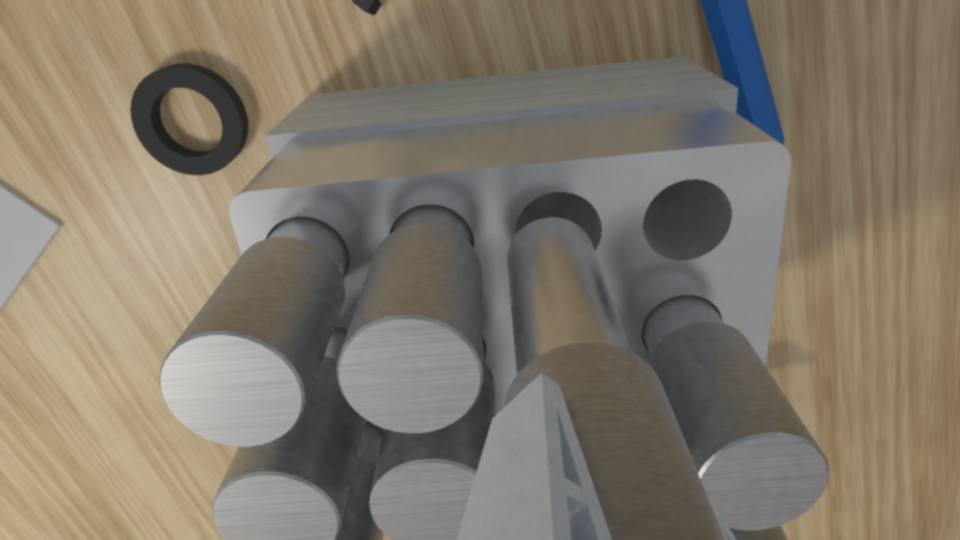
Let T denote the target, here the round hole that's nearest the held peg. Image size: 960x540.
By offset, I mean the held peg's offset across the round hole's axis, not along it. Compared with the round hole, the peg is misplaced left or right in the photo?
Left
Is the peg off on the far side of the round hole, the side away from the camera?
Yes
